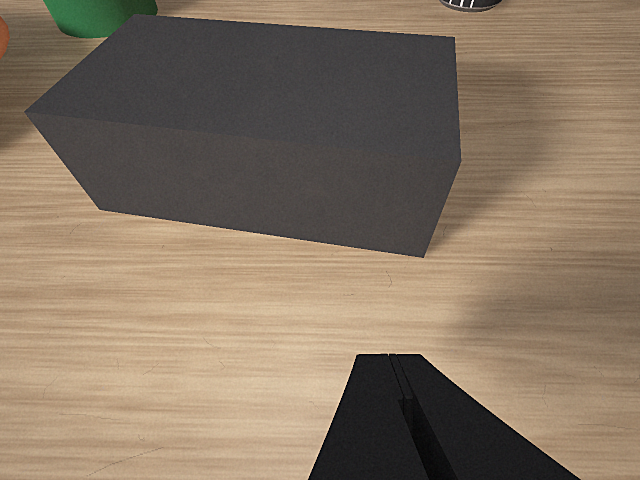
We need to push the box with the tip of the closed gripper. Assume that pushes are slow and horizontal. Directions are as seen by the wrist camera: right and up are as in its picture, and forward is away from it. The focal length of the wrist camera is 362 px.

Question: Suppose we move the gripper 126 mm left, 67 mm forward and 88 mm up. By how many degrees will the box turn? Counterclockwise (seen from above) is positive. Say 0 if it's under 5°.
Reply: -16

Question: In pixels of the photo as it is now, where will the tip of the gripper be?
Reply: [77, 126]

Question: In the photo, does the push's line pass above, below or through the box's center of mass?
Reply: Below it

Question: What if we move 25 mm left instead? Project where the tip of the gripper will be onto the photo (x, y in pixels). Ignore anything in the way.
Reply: [290, 382]

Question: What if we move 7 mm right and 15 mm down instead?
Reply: [413, 440]
